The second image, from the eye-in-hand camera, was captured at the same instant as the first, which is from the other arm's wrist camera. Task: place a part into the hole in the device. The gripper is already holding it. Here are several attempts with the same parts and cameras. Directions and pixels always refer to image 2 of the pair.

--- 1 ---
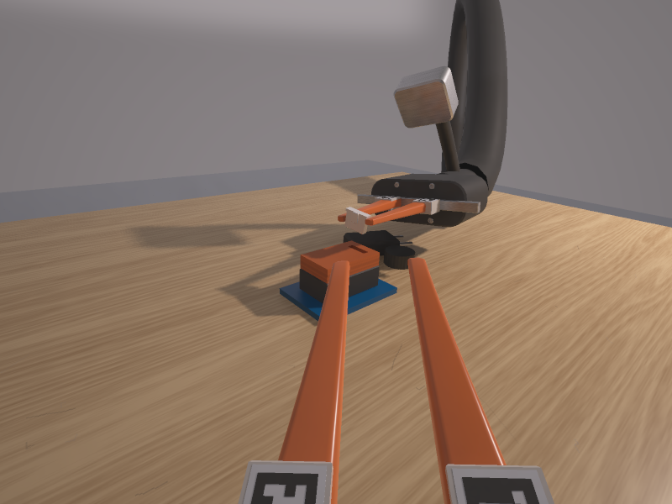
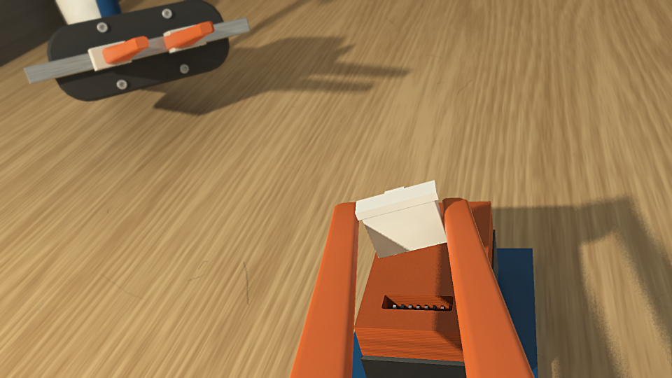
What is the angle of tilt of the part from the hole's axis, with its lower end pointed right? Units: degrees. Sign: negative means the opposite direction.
8
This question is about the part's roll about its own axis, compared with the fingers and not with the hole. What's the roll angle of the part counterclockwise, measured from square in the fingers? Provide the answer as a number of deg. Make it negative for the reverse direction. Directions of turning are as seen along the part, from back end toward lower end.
-1
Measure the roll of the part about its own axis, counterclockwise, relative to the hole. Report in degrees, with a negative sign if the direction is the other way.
11
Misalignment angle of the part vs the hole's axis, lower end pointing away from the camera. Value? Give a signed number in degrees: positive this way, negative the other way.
-3

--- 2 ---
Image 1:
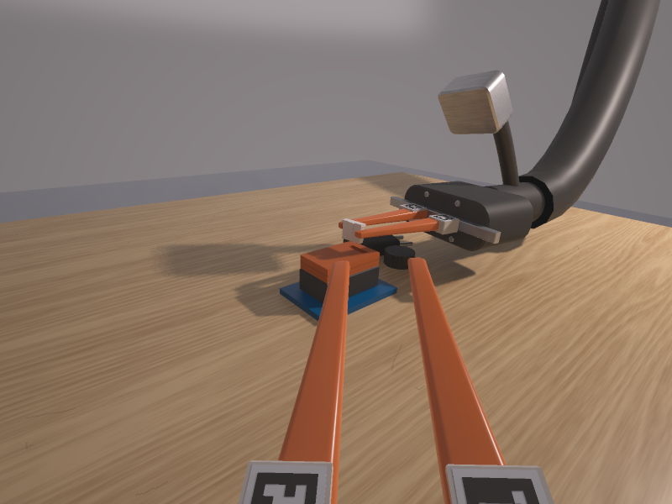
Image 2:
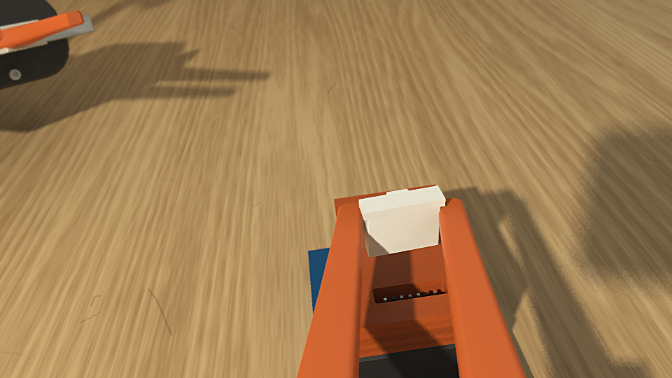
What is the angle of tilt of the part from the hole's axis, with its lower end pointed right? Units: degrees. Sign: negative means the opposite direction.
-2
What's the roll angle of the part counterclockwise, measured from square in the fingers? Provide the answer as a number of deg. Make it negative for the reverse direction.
14
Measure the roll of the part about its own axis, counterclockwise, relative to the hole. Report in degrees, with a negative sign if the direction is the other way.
5
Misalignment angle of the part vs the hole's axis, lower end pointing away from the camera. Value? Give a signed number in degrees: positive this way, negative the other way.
3

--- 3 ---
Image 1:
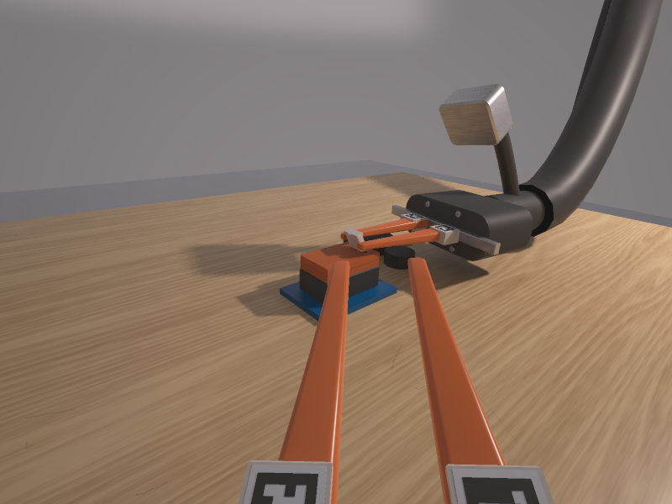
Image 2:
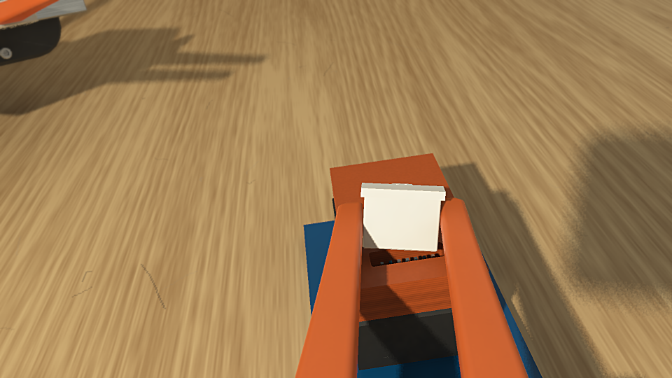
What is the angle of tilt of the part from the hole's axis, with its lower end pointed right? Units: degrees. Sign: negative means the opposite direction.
-6
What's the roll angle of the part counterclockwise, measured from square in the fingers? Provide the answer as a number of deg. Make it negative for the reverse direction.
1
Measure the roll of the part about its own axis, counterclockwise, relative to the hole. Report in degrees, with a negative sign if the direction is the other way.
-10
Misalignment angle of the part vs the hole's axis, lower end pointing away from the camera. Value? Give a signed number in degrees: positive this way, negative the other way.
-21

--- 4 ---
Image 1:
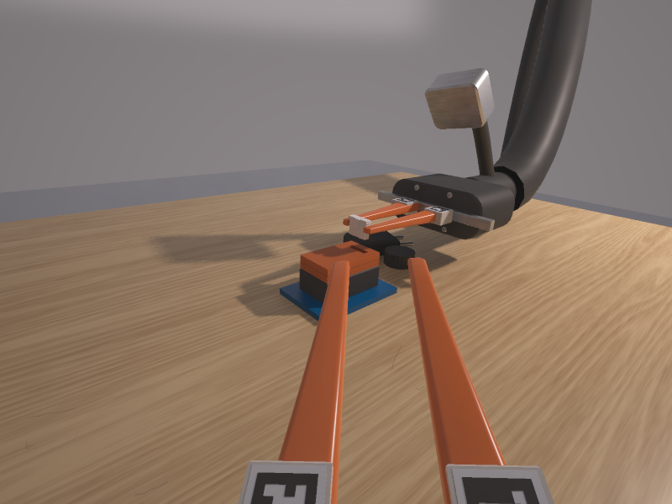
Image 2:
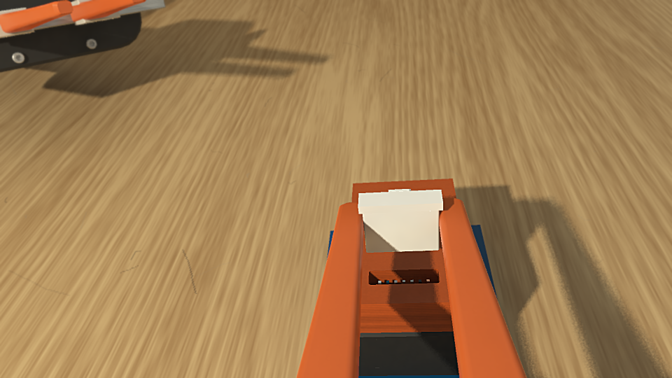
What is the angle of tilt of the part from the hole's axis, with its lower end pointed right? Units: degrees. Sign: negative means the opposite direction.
0
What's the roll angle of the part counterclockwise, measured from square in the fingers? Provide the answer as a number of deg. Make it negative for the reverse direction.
0
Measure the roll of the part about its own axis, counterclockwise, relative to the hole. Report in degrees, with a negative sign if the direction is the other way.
0
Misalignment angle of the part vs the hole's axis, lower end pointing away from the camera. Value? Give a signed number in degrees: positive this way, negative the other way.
0
